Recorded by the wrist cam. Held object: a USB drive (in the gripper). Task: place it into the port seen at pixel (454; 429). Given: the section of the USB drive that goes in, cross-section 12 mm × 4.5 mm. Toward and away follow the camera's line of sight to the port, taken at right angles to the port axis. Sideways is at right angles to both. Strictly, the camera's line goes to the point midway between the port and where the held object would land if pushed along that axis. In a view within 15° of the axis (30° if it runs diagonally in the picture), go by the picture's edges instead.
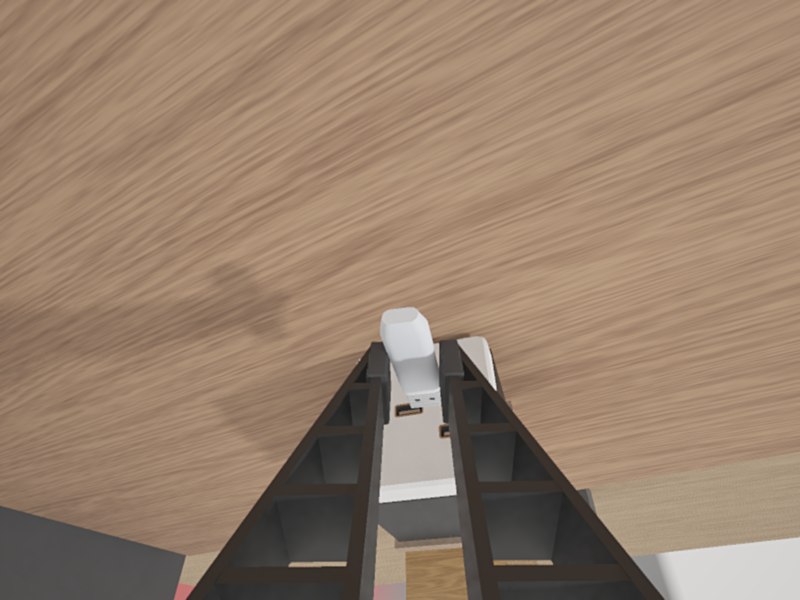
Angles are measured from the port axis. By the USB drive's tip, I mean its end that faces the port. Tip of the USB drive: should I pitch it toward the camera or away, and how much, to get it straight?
Toward, 3°
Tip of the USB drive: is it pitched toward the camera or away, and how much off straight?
Away, 3°
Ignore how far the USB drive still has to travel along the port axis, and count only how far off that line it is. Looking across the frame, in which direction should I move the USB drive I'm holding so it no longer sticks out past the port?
To the right.
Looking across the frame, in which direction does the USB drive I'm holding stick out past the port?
To the left.
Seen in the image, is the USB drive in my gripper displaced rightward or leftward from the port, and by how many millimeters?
Leftward, 4 mm
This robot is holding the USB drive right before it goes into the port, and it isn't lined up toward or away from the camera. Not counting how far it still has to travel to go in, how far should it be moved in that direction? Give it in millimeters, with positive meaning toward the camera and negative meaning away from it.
-5 mm
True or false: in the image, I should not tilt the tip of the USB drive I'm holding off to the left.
True
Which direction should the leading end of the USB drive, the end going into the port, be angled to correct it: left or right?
right
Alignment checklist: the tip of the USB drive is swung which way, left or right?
left
